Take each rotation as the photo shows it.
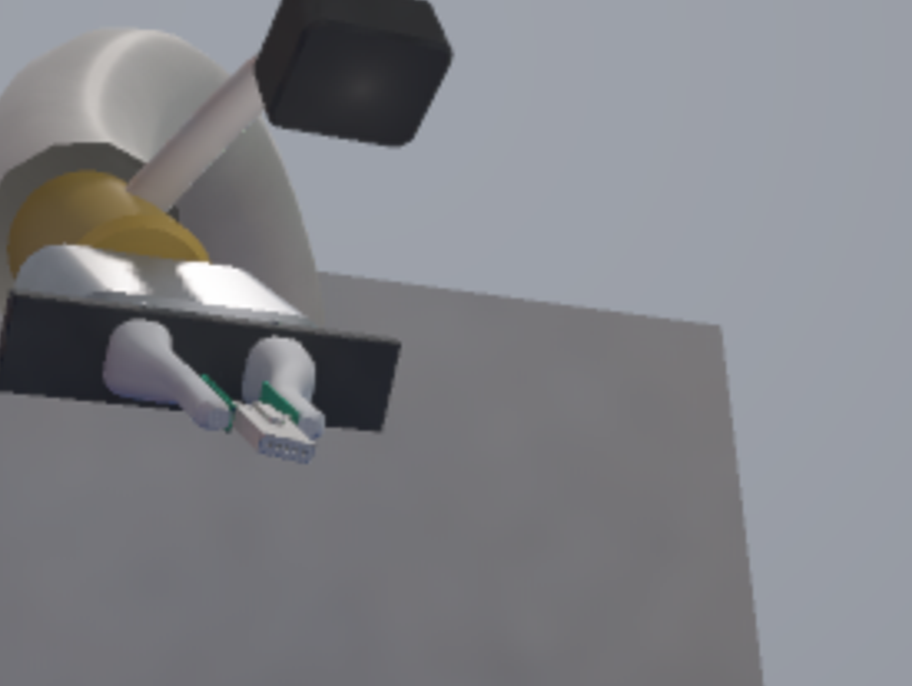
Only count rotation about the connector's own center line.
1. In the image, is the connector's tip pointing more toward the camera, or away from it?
Toward
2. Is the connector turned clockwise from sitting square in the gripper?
Yes
